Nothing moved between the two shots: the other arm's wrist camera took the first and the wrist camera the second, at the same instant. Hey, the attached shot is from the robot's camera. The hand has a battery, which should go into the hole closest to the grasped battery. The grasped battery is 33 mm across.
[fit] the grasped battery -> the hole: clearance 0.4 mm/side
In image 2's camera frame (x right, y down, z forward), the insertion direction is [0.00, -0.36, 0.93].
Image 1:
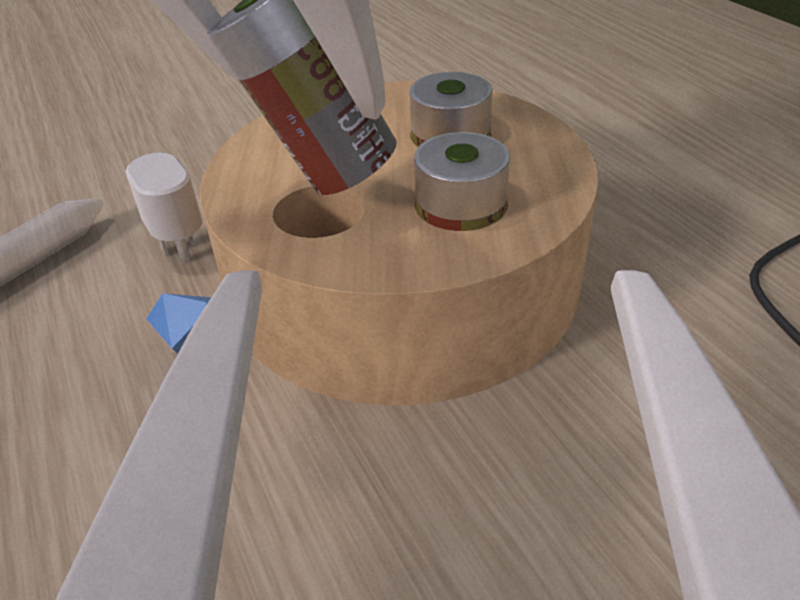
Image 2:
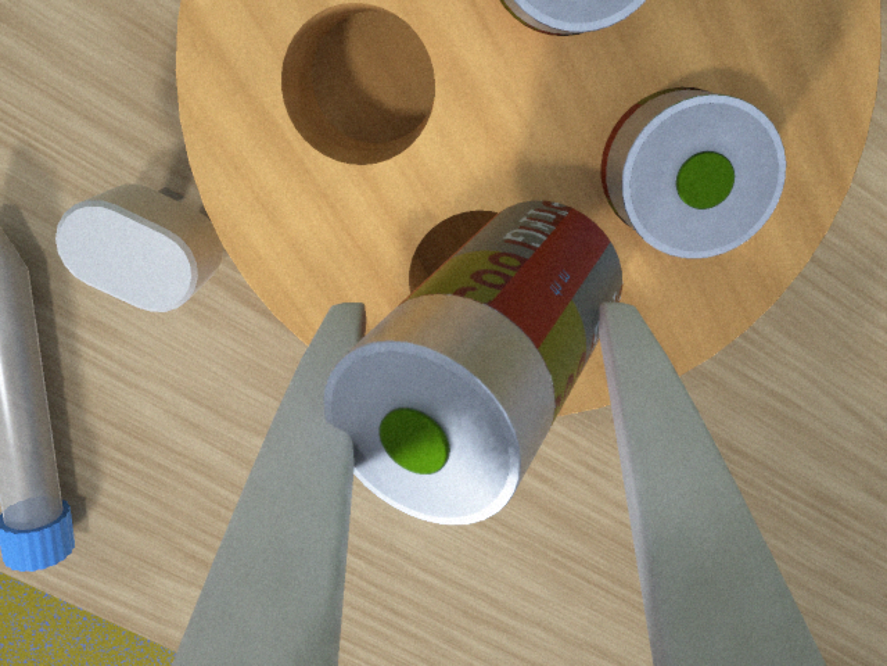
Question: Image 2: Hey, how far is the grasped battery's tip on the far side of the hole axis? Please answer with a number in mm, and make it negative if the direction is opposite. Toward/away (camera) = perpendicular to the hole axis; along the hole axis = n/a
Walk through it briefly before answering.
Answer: Image 2: leading end at (545,274), hole at (479,280)
Image 1: leading end at (355,165), hole at (319,210)
Let g be the gap along the axis, d the offset away from image 2's camera, and s the offset to the right in image 2
s ≈ 14.7 mm
In image 2 it looks 1.0 mm out along the axis: 0.29 g + 0.95 d - 0.13 s = 1.0
In image 1 it looks 13.7 mm out along the axis: 0.83 g - 0.51 d - 0.21 s = 13.7
Solving: g = 18.6 mm, d = -2.6 mm
Answer: -2.6
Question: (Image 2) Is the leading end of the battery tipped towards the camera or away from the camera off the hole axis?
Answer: towards
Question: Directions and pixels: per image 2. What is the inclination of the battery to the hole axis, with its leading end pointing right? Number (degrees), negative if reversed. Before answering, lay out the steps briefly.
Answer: Leading end at (545,274)
50 mm back along its center line: (446,399)
If it were straight, that would be at (588,368)
The difference has a component of 145.5 px left
At about 6.44 px/mm, that's 145.5 / 6.44 = 22.6 mm
Its rear end leans asin(22.6 / 50) = 27° that way, so its leading end points right
Answer: 27
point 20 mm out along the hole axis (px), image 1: (312,162)
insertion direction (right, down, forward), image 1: [0.04, 0.75, 0.66]
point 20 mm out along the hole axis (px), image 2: (483,307)
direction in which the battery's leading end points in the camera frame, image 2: [0.42, -0.46, 0.78]
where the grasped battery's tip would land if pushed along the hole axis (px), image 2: (535,252)
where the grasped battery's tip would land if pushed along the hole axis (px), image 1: (359,210)
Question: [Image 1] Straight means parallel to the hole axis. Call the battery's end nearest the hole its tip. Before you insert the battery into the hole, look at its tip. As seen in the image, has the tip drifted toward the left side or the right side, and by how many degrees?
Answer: The right side, 26 degrees
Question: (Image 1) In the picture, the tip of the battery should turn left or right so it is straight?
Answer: left
